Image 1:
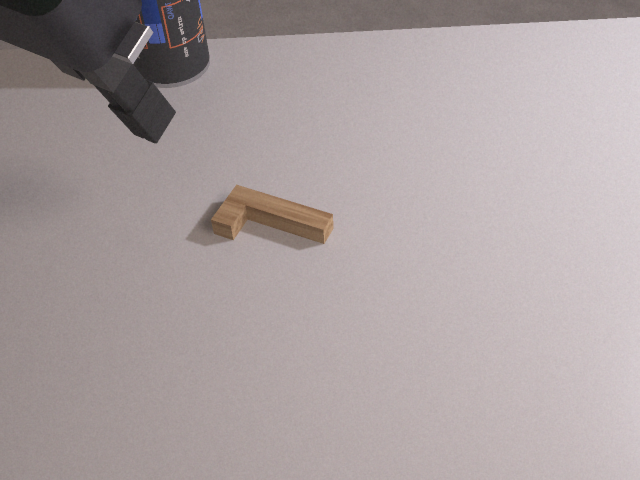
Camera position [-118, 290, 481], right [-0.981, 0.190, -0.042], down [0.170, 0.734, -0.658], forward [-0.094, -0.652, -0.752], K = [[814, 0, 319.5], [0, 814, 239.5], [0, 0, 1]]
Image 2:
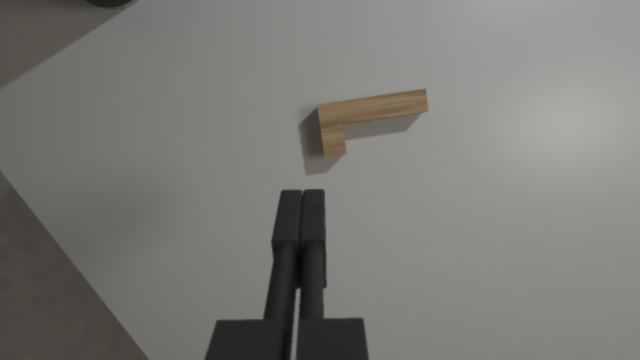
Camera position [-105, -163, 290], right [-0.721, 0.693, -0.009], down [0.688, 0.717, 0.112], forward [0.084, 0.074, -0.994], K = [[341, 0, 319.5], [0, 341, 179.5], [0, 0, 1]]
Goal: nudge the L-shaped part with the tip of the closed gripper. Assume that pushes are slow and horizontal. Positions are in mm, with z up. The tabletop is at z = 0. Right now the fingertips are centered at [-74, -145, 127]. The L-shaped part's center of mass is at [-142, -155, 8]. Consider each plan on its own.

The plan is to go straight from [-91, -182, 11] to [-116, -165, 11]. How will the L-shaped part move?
It slides along with almost no turn.

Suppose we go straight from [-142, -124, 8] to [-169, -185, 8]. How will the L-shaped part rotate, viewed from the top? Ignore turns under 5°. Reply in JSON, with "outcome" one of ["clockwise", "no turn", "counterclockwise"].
{"outcome": "counterclockwise"}

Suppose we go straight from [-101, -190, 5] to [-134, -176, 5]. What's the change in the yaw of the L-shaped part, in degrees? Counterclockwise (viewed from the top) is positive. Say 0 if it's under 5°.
-7

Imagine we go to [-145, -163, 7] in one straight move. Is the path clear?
No

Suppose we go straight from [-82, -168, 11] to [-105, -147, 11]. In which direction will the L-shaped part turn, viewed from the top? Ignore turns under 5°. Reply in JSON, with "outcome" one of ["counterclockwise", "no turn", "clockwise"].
{"outcome": "counterclockwise"}

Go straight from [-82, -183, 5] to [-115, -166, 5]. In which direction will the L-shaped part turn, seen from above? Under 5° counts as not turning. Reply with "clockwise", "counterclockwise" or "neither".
neither

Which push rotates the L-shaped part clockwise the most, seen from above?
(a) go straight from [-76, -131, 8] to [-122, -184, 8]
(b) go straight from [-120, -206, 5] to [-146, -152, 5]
(a)
